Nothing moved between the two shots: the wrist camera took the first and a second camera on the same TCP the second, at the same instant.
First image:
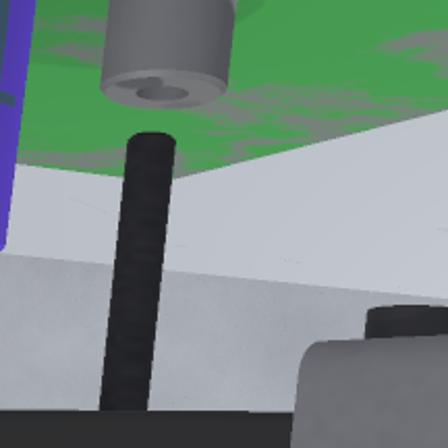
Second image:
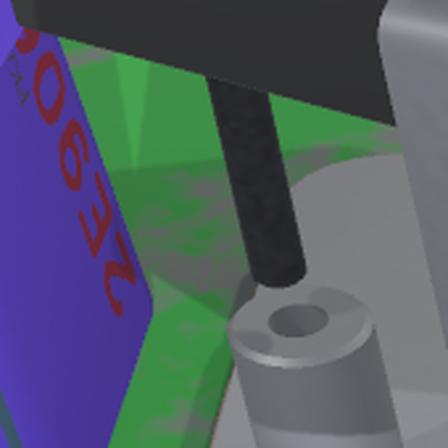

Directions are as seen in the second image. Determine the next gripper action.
It's lined up and straight, so guide it straight in.

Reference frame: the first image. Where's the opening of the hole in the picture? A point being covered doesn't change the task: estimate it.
(162, 93)

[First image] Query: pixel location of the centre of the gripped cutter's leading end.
(152, 136)

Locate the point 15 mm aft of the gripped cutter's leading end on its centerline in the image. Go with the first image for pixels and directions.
(131, 334)

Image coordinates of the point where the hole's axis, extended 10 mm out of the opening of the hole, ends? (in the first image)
(147, 226)

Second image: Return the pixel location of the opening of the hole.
(298, 320)

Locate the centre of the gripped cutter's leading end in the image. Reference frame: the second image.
(279, 276)

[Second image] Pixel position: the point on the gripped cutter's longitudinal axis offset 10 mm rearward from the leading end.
(249, 139)

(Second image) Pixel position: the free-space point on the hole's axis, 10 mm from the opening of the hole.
(264, 185)

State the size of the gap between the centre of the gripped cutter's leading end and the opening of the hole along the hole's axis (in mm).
3

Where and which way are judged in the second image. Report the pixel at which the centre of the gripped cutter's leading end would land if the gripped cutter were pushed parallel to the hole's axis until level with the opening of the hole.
(290, 318)

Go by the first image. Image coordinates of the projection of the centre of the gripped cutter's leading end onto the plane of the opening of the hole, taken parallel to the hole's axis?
(156, 95)

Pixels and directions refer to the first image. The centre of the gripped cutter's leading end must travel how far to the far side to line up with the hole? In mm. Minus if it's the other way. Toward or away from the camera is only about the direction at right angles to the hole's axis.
0
